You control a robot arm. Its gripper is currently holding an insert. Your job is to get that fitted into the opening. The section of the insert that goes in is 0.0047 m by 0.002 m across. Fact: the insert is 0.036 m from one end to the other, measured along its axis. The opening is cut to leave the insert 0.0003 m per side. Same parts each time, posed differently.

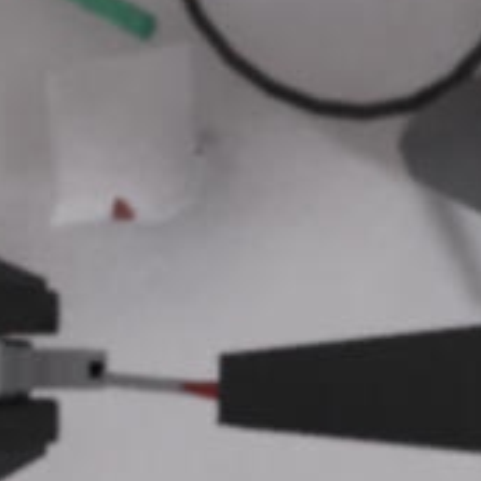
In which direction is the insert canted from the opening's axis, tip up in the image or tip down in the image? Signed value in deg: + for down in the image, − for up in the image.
-4
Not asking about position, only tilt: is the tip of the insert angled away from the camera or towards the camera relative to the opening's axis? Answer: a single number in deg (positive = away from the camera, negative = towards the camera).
0
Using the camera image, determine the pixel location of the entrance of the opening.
[95, 369]
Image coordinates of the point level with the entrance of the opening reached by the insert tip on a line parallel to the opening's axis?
[98, 380]
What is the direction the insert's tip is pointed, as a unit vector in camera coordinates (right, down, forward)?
[-0.98, -0.08, 0.20]

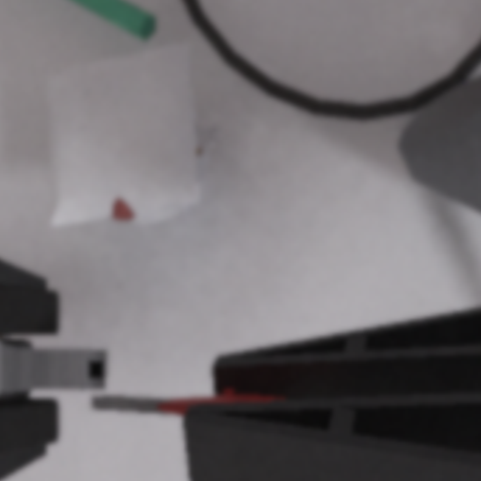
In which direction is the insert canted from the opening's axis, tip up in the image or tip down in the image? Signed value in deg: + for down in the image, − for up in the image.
-1
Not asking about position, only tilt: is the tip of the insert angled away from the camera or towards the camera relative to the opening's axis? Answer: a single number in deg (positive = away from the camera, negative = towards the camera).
21
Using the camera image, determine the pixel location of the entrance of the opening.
[95, 369]
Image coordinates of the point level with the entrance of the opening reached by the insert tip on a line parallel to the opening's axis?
[94, 401]
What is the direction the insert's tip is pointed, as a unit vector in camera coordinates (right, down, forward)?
[-0.84, 0.00, 0.54]

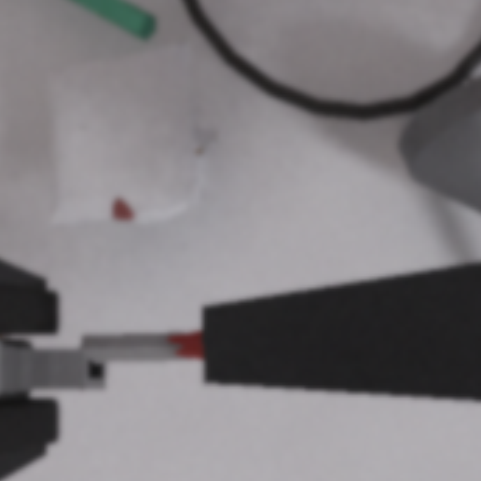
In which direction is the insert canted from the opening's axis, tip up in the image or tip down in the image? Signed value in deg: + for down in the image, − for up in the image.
2
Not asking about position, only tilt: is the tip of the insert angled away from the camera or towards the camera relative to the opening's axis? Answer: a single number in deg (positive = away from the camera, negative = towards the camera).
2
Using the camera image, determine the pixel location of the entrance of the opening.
[95, 369]
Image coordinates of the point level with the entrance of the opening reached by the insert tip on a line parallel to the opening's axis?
[74, 349]
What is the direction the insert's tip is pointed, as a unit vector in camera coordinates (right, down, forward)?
[-0.97, 0.03, 0.24]

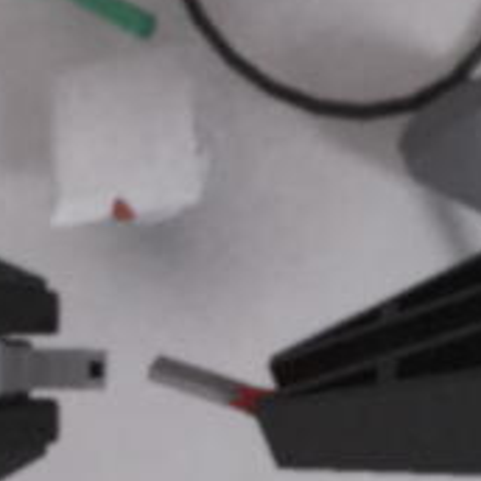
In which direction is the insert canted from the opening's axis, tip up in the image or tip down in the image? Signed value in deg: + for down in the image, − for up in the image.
-18
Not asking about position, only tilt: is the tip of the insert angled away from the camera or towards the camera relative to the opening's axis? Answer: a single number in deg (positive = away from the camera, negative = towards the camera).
-7
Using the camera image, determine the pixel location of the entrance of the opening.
[95, 369]
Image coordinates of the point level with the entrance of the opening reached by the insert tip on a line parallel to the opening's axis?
[103, 365]
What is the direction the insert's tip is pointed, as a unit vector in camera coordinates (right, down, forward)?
[-0.95, -0.31, 0.08]

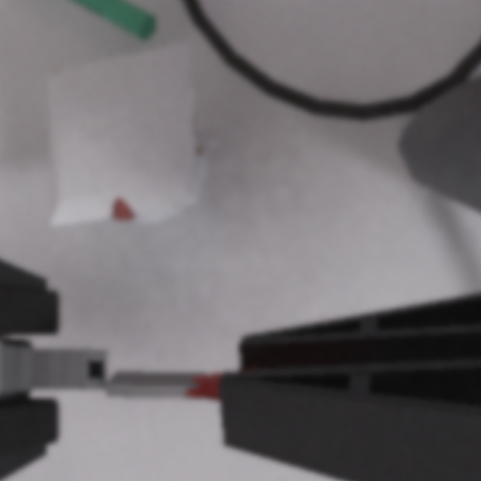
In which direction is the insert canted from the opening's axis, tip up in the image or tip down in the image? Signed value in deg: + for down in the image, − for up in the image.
0
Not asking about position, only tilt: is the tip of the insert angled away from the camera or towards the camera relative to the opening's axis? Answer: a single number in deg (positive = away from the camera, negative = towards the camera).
1
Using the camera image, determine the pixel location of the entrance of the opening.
[95, 369]
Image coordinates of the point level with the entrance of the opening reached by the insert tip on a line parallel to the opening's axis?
[105, 383]
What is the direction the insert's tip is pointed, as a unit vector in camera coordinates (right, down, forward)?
[-0.98, -0.01, 0.21]

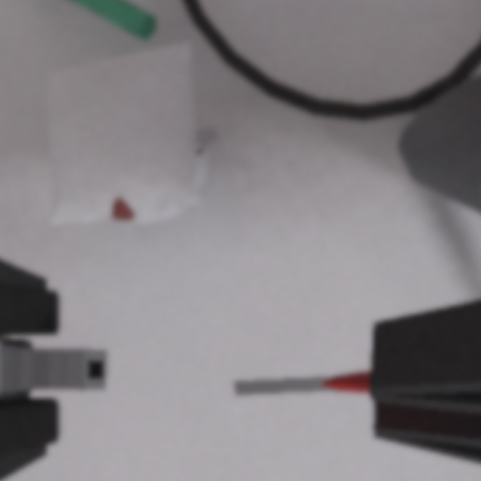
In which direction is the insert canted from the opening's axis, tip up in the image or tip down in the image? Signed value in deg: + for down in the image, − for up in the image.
4
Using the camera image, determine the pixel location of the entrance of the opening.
[95, 369]
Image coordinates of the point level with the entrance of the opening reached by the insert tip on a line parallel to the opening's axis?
[95, 385]
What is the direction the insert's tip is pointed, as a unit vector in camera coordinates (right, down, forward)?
[-0.98, 0.06, 0.20]
